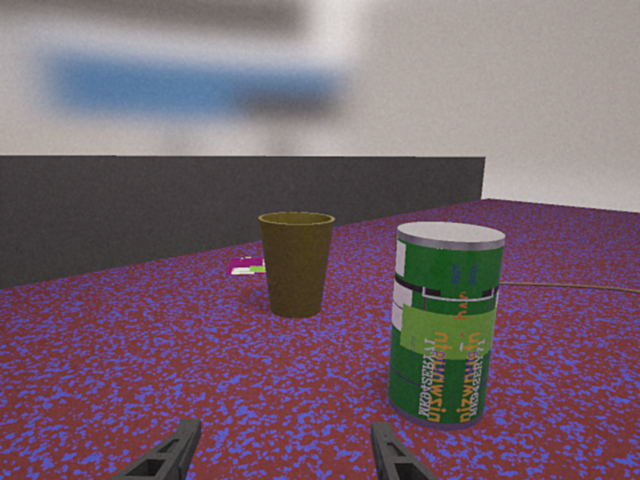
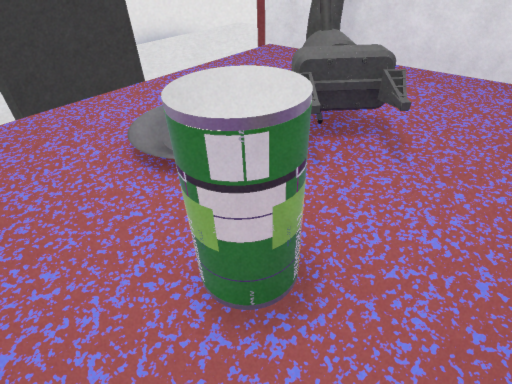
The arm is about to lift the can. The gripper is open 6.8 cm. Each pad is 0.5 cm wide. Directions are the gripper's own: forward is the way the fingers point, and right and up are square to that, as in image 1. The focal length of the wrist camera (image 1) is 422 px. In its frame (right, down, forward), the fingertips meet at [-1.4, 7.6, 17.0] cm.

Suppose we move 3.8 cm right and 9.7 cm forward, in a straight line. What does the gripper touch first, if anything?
The can

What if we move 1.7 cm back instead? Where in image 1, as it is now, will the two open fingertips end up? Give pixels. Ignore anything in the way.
[188, 458] and [376, 461]

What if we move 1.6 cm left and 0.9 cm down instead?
[163, 446] and [330, 448]

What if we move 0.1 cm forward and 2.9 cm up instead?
[199, 361] and [373, 364]
